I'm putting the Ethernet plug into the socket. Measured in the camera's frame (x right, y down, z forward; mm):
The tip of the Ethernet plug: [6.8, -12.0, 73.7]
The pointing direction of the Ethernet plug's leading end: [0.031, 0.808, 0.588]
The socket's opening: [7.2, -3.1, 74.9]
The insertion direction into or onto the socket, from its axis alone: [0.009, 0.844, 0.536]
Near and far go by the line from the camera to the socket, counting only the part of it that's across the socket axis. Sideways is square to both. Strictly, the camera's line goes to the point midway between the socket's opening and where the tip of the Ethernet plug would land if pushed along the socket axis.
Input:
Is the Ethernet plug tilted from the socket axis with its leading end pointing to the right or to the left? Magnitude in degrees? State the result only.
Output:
1° right
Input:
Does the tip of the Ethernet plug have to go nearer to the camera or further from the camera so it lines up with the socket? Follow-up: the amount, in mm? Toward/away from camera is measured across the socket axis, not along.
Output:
4 mm nearer
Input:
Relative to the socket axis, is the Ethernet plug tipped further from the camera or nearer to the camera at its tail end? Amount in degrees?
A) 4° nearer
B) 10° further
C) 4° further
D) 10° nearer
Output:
A
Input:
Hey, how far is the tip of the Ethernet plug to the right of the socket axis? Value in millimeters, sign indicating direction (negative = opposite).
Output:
-1
